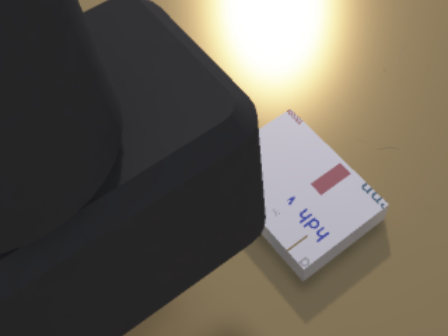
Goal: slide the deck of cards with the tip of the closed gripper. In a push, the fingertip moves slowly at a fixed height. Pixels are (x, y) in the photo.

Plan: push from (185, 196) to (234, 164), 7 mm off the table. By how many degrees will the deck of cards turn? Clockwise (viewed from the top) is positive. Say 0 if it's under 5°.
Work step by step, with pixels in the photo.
In the photo, it goes mostly right.
The center of mass is at (296, 190).
The push's line passes above the center of mass.
Pushing right, above the center of mass, turns it clockwise.
Answer: 21
